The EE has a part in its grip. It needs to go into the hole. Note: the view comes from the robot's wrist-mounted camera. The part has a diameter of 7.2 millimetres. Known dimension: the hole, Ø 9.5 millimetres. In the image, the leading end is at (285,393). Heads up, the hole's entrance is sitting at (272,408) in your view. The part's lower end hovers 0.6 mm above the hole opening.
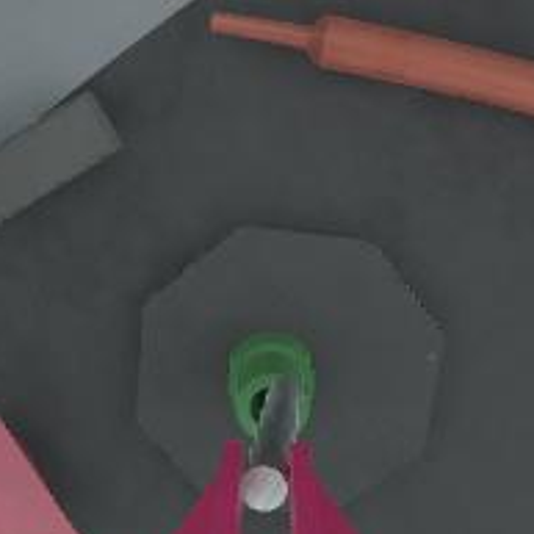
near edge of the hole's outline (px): (270,387)
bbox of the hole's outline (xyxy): [249, 387, 295, 429]
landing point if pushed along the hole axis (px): (285,392)
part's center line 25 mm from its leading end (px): (277,429)

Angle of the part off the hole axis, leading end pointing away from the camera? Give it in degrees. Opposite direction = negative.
6

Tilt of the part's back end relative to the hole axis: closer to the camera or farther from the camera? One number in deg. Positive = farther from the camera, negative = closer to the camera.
-6

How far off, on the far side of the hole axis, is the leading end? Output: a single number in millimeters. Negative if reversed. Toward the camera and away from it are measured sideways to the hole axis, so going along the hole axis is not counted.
-3.4

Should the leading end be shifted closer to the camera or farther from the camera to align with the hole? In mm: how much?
3.4 mm farther

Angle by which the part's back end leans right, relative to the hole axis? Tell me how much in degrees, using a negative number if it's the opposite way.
-5

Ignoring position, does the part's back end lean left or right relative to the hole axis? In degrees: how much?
5° left
